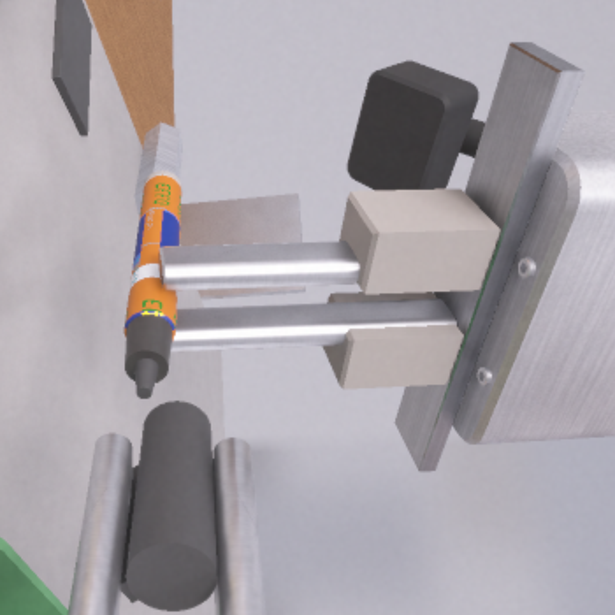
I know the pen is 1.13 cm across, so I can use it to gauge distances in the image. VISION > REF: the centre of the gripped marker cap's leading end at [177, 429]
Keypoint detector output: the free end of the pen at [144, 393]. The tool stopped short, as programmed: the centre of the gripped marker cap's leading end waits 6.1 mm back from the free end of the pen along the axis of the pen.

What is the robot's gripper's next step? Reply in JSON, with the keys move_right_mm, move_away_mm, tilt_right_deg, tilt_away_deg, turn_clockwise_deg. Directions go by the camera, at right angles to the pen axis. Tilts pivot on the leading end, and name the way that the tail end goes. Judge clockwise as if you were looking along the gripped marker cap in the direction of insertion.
{"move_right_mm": -7.6, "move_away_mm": -4.3, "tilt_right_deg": 1, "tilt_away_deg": 12, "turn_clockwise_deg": 0}
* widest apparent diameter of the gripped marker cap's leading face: 68 px
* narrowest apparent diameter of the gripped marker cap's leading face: 57 px
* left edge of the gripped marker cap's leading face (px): [143, 427]
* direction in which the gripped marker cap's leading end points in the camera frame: [0.02, -0.44, 0.90]
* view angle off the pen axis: 42 deg
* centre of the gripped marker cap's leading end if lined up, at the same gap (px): [142, 413]
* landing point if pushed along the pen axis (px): [177, 409]
